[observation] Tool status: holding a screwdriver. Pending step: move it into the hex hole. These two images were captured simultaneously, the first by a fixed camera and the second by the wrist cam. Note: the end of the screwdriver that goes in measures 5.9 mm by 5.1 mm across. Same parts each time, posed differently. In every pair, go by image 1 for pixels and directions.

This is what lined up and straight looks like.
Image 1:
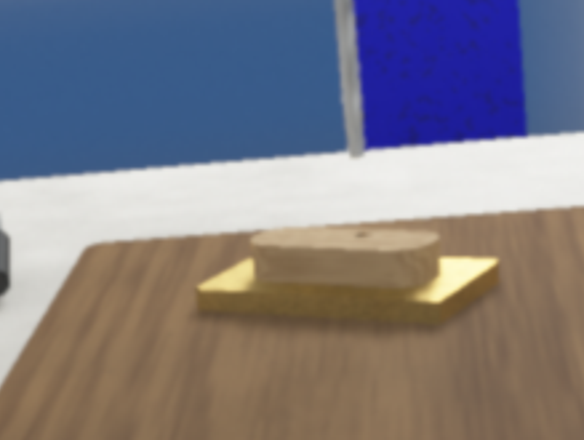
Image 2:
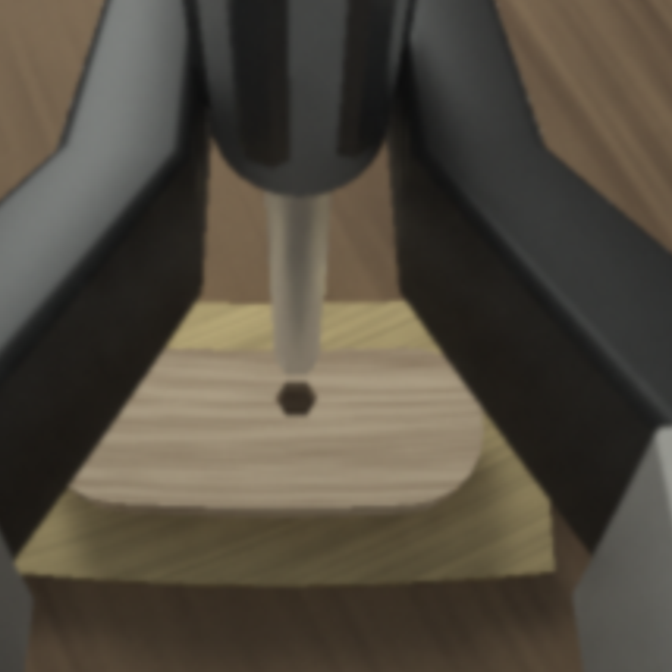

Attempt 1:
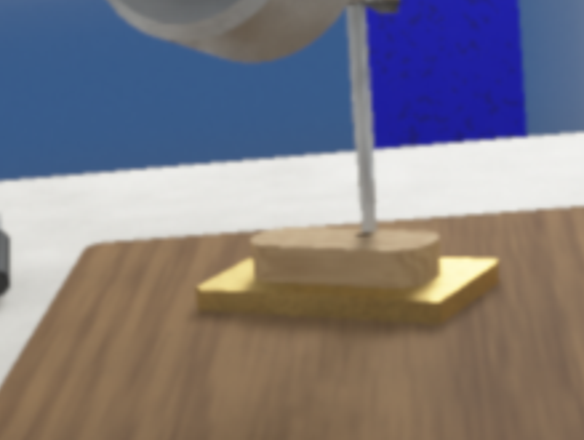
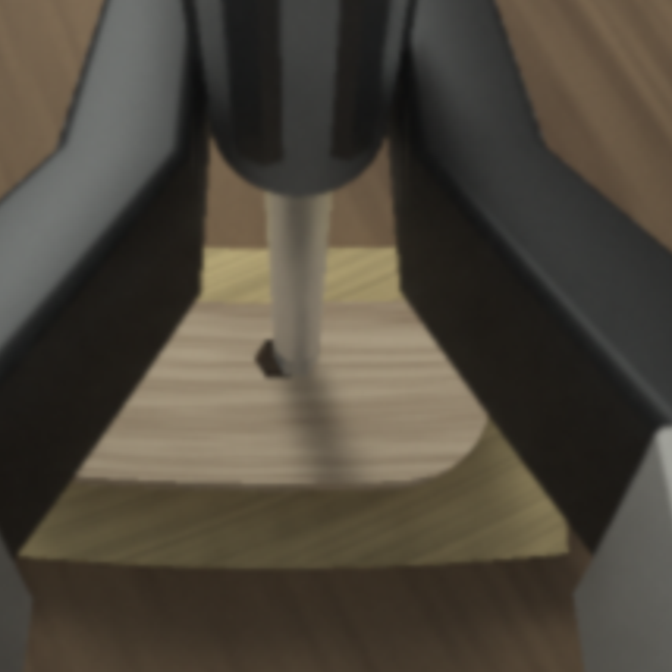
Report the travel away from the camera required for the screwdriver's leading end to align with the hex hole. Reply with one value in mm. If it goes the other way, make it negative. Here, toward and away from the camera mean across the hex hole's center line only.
1.3

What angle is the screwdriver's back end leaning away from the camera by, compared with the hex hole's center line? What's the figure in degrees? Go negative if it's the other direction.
3
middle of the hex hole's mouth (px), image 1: (363, 234)

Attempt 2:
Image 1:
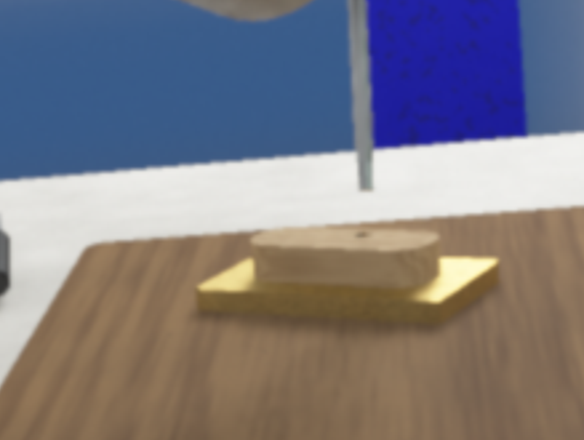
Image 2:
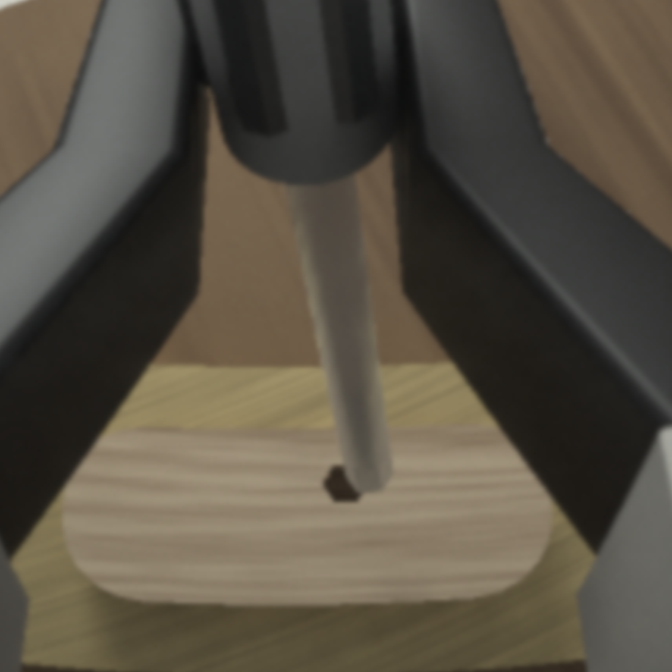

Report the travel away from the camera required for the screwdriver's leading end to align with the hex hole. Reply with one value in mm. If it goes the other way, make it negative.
1.4

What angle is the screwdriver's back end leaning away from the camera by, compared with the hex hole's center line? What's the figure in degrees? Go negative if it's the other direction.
17
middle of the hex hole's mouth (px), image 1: (363, 234)

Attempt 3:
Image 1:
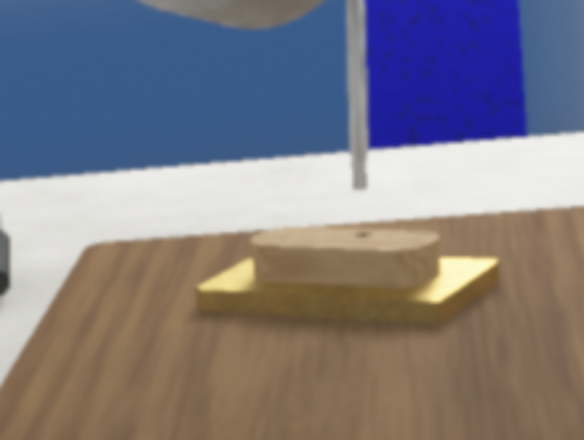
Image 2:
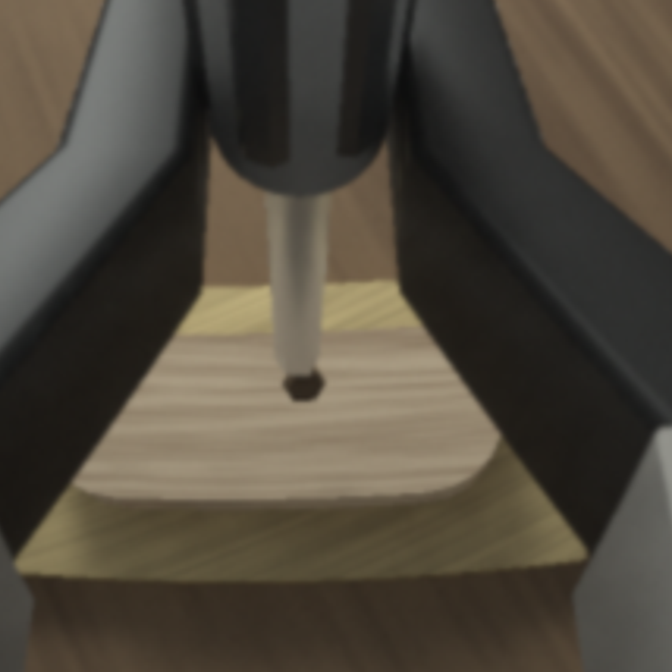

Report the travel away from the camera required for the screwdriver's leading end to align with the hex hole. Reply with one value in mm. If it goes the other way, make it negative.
0.0

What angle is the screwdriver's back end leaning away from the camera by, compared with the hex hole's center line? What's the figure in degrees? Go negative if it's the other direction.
-2
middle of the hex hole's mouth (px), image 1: (363, 234)
